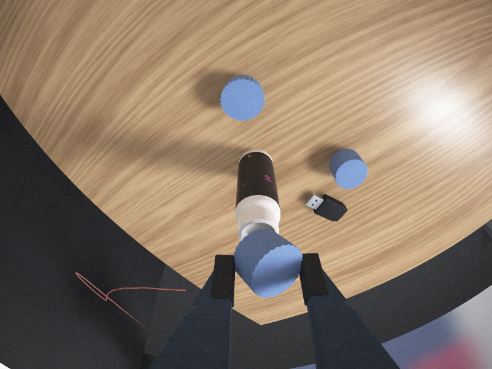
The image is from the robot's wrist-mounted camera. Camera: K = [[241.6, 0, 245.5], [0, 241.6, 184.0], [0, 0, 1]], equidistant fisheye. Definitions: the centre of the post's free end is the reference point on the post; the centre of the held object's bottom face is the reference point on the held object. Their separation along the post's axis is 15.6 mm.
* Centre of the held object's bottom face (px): (258, 254)
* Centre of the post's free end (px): (258, 234)
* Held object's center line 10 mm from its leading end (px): (269, 264)
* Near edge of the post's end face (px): (258, 220)
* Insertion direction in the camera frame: [0.01, -0.57, 0.82]
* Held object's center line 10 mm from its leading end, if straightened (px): (258, 271)
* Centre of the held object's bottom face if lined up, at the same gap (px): (259, 257)
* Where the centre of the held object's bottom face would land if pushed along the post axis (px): (257, 231)

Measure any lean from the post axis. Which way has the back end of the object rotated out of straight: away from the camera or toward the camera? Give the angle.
Toward the camera, 18°

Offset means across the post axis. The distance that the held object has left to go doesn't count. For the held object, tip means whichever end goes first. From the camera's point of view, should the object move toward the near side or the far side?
Toward the far side.

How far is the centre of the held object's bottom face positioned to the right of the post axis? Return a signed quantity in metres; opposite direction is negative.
-0.001

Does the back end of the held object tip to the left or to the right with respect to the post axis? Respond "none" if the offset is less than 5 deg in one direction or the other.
Right
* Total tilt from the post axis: 34 deg
